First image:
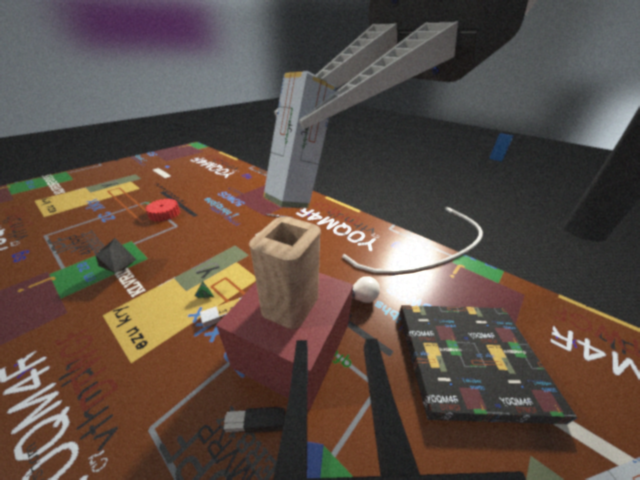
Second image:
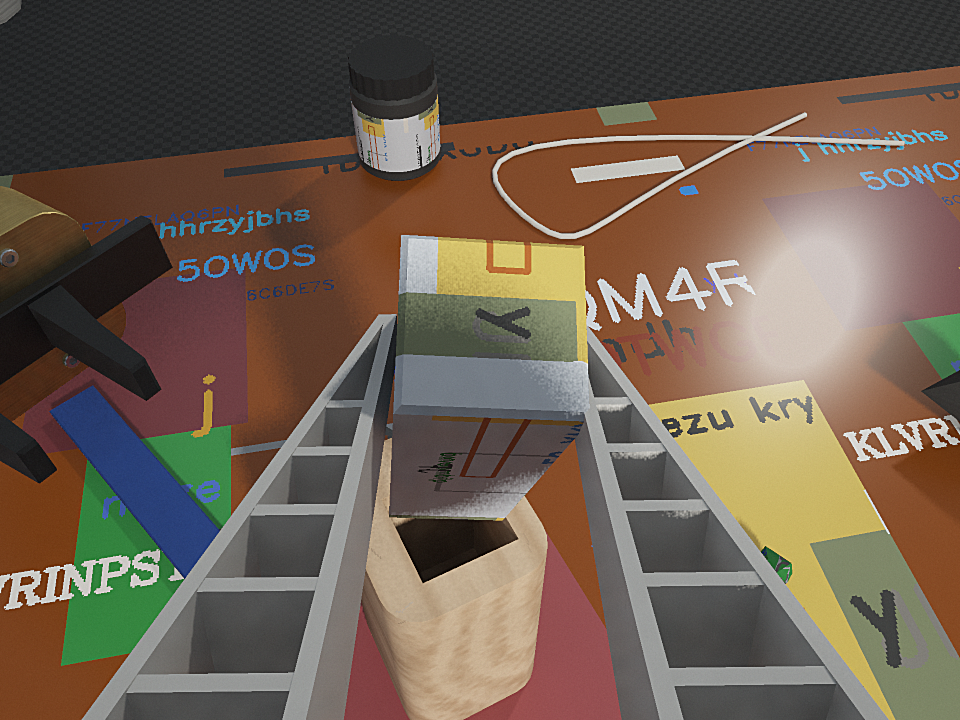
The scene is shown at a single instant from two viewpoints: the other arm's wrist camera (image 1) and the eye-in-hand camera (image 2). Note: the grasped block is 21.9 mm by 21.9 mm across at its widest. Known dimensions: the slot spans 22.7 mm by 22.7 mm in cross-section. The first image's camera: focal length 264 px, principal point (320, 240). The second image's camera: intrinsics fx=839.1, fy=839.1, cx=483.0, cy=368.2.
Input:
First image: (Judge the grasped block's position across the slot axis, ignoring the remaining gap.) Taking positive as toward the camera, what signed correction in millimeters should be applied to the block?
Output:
+0.9 mm

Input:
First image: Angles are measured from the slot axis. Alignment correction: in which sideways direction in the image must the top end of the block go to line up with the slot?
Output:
Left

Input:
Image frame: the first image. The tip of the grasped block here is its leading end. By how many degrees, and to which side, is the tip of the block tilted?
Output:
14.2° to the left

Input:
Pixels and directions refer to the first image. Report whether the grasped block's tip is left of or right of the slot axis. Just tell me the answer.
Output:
Right

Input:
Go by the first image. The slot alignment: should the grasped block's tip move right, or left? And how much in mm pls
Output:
0.7 mm left

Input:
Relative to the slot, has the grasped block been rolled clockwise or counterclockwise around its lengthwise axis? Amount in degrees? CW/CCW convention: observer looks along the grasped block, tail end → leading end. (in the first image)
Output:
26.2 deg clockwise

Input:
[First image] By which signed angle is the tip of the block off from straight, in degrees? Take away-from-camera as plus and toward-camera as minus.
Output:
-16.6°
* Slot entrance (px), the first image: (286, 233)
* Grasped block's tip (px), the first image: (285, 203)
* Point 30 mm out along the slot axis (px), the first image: (284, 195)
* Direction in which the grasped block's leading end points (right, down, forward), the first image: [-0.23, 0.92, 0.31]
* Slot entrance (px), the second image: (448, 518)
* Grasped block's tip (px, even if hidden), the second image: (447, 463)
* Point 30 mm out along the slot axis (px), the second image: (443, 440)
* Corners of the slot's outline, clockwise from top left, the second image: (381, 498), (472, 460), (518, 539), (422, 583)
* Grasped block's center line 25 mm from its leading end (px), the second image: (457, 432)
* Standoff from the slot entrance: 23.5 mm
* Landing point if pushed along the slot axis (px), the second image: (450, 522)
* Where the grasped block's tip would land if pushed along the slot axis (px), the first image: (287, 232)

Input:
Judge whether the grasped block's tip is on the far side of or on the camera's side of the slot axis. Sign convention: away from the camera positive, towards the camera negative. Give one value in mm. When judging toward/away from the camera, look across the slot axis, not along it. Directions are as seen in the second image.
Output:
-1.1

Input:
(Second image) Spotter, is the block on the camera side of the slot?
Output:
Yes
